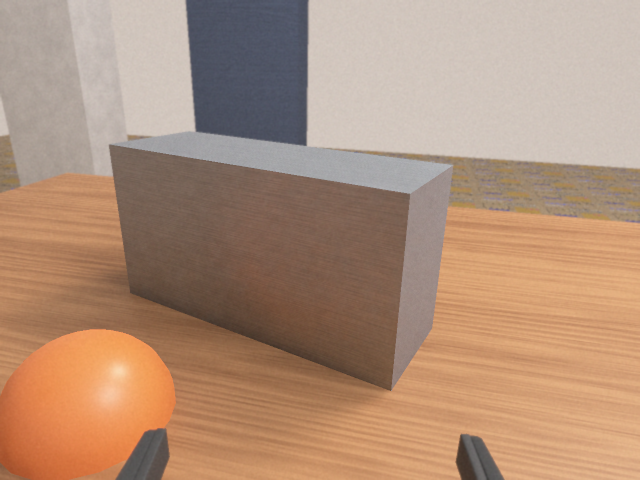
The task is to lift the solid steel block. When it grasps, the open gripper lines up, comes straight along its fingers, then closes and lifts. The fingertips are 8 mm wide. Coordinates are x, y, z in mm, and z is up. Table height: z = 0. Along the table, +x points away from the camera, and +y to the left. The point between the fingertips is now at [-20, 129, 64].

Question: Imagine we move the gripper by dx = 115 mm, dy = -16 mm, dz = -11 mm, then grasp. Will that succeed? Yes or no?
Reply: No
